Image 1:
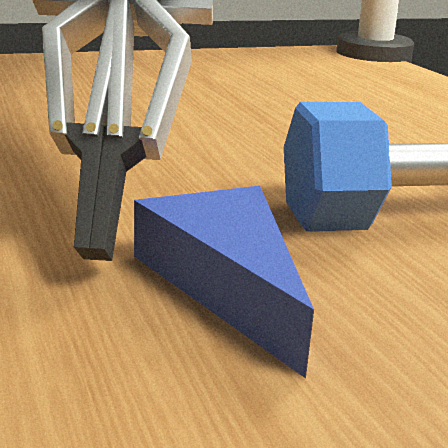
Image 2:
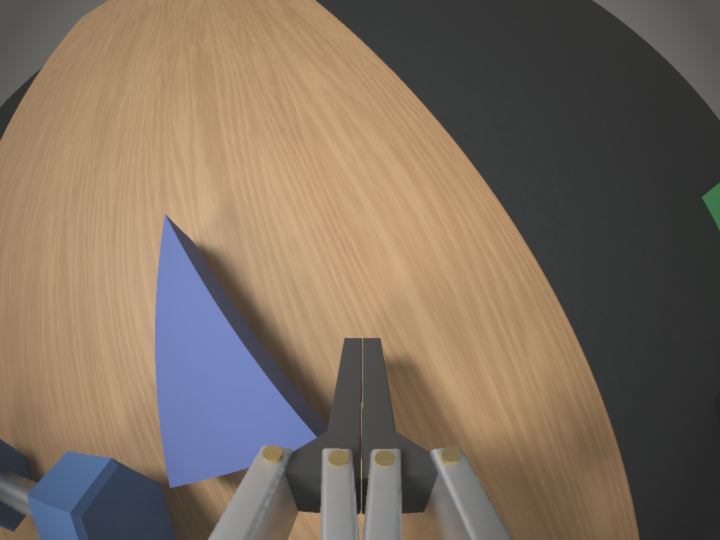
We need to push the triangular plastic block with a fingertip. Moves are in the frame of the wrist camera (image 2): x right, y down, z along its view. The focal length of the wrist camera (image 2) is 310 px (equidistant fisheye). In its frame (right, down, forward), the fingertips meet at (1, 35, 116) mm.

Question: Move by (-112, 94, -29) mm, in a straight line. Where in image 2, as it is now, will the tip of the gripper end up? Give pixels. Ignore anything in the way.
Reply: (136, 528)

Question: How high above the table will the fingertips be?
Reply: 10 mm

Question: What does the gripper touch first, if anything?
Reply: The triangular plastic block

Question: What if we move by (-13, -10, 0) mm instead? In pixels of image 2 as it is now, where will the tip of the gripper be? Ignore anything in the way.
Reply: (329, 335)

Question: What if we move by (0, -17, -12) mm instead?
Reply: (362, 323)

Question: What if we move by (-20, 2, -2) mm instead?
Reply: (308, 366)

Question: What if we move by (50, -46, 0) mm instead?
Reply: (489, 243)
